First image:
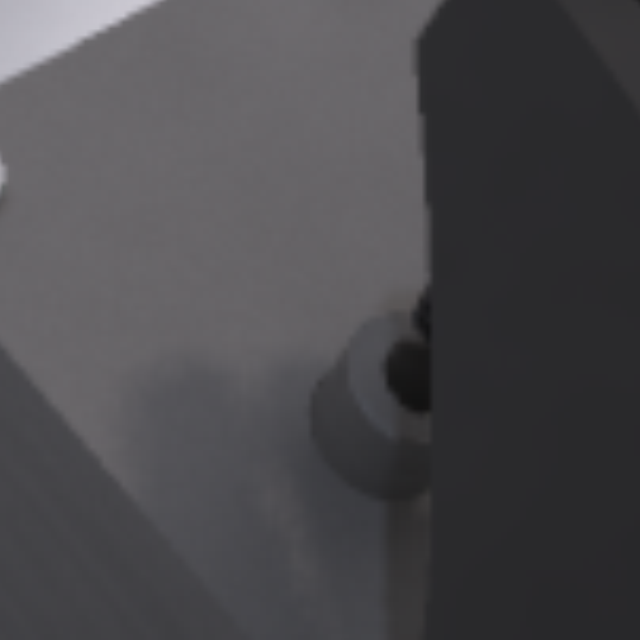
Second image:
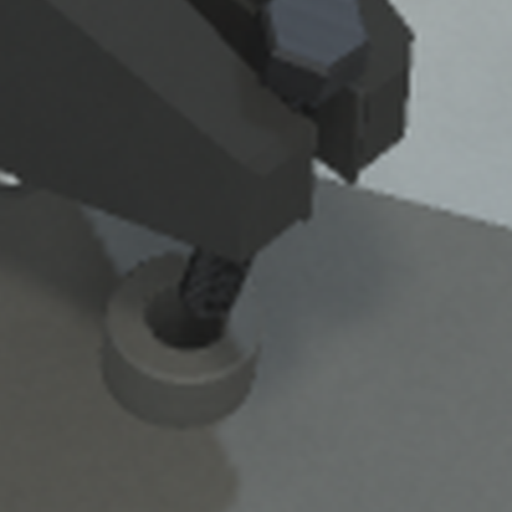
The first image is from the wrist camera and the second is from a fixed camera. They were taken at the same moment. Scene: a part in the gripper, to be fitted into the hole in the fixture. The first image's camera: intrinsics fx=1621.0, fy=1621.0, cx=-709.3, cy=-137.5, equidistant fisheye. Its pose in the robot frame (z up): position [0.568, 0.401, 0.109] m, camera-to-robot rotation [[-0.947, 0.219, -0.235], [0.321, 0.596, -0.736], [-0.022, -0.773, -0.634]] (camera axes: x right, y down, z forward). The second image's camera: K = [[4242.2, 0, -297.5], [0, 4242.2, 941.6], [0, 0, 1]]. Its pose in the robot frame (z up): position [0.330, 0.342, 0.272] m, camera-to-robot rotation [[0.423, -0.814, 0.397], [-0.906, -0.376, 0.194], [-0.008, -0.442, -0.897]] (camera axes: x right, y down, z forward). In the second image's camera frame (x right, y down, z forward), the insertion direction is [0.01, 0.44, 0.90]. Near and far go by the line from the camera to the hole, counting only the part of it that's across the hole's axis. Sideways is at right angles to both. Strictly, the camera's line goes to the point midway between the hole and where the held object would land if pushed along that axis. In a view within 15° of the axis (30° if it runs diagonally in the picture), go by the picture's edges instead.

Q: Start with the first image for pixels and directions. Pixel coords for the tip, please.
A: (438, 327)
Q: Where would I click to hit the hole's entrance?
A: (422, 377)
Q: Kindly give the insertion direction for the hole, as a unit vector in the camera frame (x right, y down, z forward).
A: [0.02, 0.77, 0.63]
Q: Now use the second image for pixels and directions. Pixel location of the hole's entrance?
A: (186, 314)
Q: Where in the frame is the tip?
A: (207, 294)
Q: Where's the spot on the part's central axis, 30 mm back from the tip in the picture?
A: (311, 34)
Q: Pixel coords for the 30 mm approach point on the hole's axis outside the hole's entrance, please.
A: (232, 32)
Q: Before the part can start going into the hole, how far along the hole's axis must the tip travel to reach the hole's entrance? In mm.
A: 3.4 mm
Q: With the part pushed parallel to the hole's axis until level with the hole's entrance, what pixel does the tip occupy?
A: (202, 324)
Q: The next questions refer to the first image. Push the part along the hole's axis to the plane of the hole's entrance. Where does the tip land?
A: (412, 360)
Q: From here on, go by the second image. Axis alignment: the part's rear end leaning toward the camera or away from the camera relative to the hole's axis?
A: toward
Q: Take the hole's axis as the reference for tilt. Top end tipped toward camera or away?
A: toward
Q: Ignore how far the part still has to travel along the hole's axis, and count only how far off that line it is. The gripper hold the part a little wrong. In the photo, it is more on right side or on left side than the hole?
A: Right side
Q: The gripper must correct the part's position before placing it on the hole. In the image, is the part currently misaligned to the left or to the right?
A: To the right
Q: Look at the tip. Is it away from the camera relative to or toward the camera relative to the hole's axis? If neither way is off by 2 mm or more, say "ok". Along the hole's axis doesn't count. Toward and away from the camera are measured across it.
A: ok
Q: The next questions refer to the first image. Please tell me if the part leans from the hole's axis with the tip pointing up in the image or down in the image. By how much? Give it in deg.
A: Hard to tell from this view: probably between 2° up and 29° down. I'd look again from closer, or from another side.
